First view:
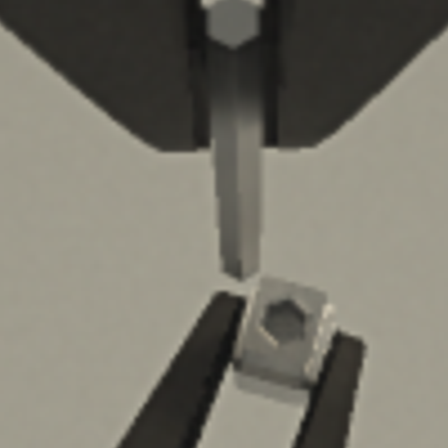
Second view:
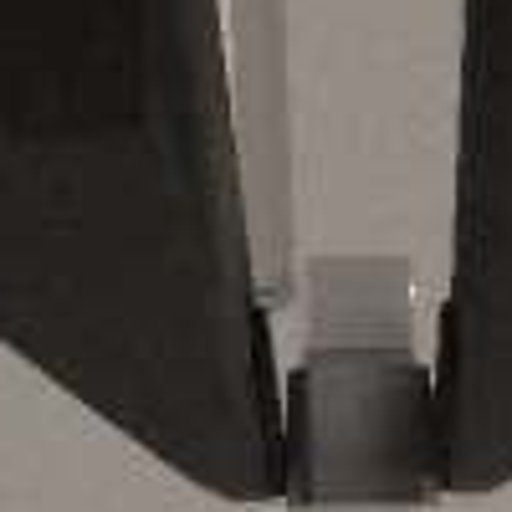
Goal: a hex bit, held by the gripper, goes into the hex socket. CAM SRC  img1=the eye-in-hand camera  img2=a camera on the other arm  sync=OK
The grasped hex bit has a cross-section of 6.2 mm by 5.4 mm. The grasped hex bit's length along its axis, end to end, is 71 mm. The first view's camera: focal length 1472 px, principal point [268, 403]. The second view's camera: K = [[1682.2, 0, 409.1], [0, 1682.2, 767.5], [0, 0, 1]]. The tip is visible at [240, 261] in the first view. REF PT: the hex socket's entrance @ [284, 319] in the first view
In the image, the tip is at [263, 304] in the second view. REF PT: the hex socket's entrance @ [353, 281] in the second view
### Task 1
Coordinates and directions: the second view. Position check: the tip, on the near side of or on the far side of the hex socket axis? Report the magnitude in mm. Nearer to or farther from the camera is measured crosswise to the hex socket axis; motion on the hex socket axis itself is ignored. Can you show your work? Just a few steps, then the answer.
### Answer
The second view: tip at [263, 304], hex socket at [353, 281]
The first view: tip at [240, 261], hex socket at [284, 319]
Let g be the gap along the axis, d the offset away from the second view's camera, and s the offset to the right in the second view
s ≈ -8.3 mm
In the second view it looks -1.9 mm out along the axis: 0.93 g - 0.37 d - 0.01 s = -1.9
In the first view it looks 7.5 mm out along the axis: 0.25 g + 0.94 d - 0.23 s = 7.5
Solving: g = 0.2 mm, d = 5.9 mm
Final answer: Far side, 5.9 mm
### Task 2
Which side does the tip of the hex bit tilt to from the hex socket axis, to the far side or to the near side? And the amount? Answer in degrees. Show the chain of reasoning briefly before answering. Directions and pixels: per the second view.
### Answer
Tip at [263, 304]
20 mm back along its center line: [256, 101]
If it were straight, that would be at [257, 98]
The difference has a component of 2.5 px to the far side
At about 5.26 px/mm, that's 2.5 / 5.26 = 0.5 mm
Its tail end leans asin(0.5 / 20) = 1° that way, so its tip points to the near side
Final answer: Near side, 1 degree
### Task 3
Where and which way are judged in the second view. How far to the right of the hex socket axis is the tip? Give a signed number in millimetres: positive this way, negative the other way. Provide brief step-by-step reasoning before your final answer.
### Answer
Tip at [263, 304], hex socket at [353, 281]
Gap along the axis ≈ 0.2 mm
Pushed straight in, it lands at [263, 307]
Its miss has a component of 91.2 px left
Scale that way ≈ 10.98 px/mm
Offset = 91.2 / 10.98 = 8.3 mm
Final answer: -8.3
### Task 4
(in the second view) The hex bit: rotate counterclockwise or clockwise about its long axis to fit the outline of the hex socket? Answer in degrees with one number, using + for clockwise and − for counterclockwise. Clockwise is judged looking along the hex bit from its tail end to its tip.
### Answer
18
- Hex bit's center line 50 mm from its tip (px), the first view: [235, 114]
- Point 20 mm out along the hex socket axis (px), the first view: [287, 280]
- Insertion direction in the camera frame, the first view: [-0.01, 0.19, 0.98]
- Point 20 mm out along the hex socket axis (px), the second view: [347, 68]
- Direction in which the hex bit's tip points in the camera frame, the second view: [0.05, 0.99, -0.12]
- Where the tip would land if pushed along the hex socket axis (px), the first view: [240, 262]
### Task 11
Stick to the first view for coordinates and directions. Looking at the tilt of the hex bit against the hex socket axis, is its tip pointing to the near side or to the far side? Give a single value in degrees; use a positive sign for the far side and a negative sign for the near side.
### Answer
-1
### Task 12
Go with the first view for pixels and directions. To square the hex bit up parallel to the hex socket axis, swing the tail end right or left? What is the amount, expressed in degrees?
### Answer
0 degrees
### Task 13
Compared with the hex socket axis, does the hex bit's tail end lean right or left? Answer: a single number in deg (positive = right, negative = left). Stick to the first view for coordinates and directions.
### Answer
0
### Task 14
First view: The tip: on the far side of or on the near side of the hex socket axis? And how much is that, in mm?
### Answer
Far side, 8.1 mm
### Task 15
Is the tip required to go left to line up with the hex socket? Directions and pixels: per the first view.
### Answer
No
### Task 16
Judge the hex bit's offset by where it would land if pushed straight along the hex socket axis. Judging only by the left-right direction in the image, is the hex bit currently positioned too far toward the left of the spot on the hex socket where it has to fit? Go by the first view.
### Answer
Yes
